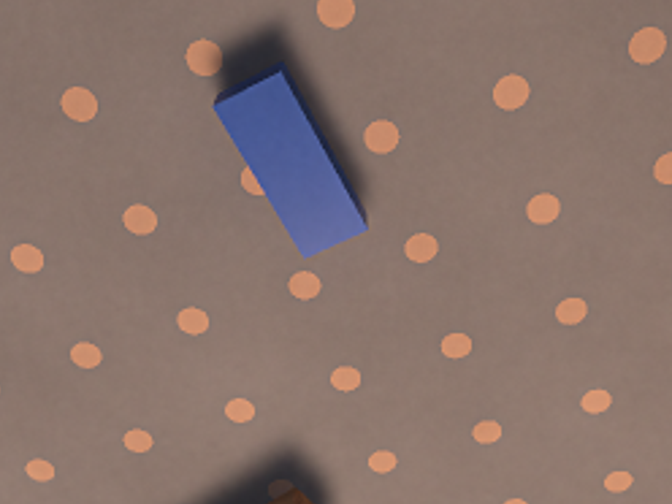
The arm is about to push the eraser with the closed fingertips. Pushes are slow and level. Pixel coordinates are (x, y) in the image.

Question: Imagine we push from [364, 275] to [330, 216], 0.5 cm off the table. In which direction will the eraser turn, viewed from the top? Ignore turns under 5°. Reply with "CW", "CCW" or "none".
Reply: none
